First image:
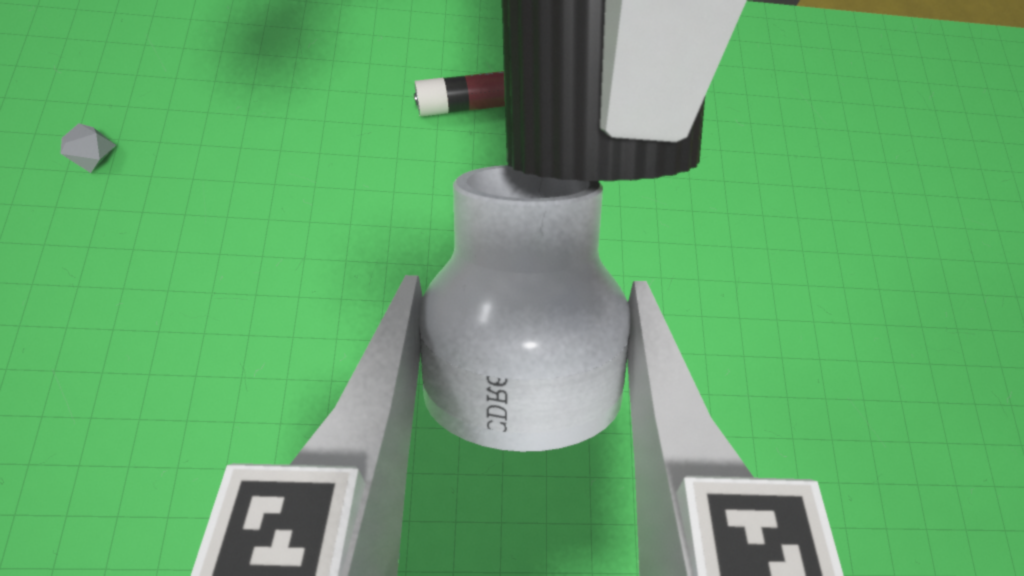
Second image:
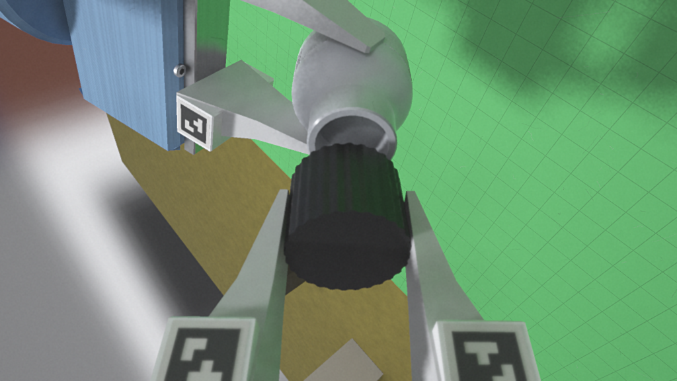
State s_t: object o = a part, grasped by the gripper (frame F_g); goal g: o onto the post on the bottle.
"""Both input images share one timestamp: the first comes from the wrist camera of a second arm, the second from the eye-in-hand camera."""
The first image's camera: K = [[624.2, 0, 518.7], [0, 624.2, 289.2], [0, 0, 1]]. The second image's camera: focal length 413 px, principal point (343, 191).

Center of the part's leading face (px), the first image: (601, 160)
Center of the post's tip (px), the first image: (528, 181)
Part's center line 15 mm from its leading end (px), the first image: (603, 70)
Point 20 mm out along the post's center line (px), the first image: (531, 62)
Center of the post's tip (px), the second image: (351, 146)
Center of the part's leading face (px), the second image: (345, 186)
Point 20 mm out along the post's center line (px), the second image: (351, 195)
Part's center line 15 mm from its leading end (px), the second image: (346, 222)
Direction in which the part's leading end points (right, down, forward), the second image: [-0.02, -0.69, 0.73]
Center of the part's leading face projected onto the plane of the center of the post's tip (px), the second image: (345, 178)
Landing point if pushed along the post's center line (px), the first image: (599, 180)
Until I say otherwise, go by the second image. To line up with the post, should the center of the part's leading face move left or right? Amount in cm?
0.18 cm right
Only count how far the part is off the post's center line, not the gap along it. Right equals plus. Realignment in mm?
1.8 mm
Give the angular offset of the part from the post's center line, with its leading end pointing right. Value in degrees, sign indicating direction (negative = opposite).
-2
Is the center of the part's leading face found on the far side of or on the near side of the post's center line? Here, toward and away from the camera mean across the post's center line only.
Far side
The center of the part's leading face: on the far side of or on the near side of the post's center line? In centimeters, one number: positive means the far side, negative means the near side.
1.29
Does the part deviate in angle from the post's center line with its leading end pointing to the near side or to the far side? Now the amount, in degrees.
2° to the far side
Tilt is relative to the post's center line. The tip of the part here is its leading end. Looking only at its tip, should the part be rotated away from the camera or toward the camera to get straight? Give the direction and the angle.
Toward the camera, 2°
